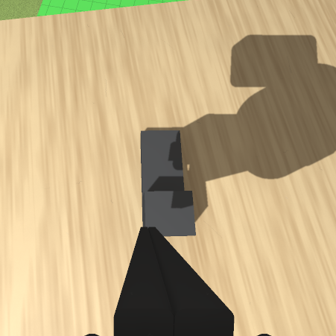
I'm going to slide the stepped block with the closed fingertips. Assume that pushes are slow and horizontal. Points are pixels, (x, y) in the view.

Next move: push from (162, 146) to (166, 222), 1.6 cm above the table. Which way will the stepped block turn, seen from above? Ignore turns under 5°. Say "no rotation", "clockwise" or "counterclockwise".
no rotation
